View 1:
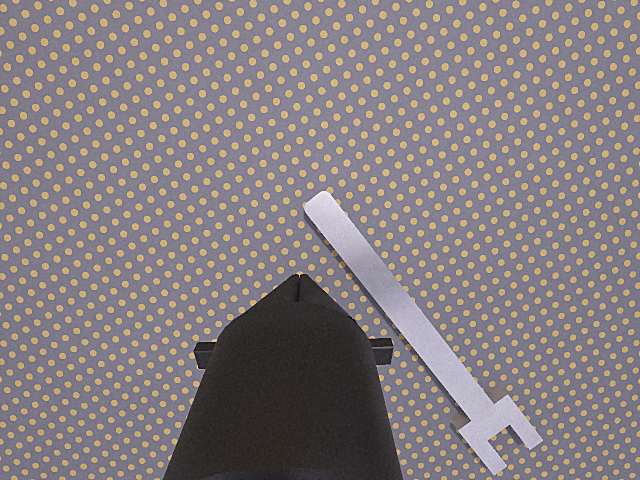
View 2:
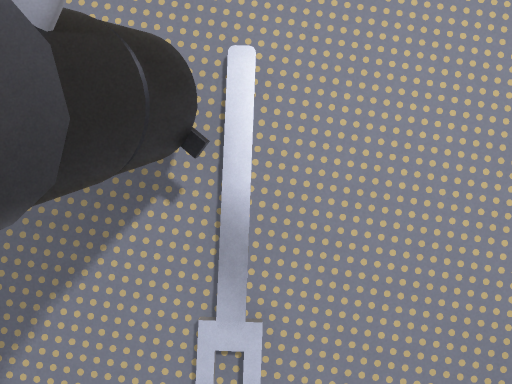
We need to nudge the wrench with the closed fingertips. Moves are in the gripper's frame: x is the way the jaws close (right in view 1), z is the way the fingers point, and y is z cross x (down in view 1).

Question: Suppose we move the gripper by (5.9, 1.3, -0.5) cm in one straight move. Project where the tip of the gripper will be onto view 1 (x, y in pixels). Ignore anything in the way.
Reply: (391, 299)

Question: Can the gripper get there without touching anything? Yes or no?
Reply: No

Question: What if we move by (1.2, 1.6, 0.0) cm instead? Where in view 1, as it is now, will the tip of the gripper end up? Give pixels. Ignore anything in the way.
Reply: (318, 300)

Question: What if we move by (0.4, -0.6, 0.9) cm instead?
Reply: (306, 265)

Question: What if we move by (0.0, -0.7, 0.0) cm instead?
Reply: (299, 271)

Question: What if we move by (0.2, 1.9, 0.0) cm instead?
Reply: (304, 302)
